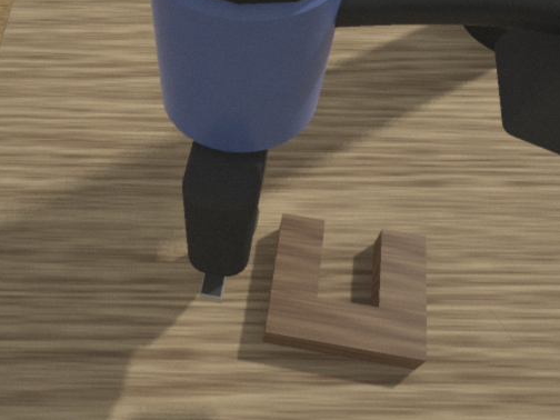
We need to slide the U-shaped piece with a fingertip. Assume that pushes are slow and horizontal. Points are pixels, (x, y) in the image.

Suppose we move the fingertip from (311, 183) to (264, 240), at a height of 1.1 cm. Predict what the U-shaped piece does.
It slides, and turns counterclockwise by about 20° (seen from above).

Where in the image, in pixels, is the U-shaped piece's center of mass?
(345, 295)

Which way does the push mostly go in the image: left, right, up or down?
down
